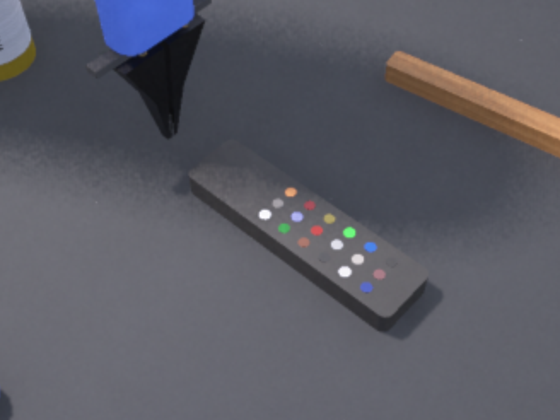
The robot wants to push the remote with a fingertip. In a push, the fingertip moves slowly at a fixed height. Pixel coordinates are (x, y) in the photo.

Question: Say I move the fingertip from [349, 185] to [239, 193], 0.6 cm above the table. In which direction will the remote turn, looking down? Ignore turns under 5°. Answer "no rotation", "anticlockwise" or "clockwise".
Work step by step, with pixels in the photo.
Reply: In the photo, it goes mostly left.
The center of mass is at [301, 228].
The push's line passes above the center of mass.
Pushing left, above the center of mass, turns it counterclockwise.
Answer: anticlockwise
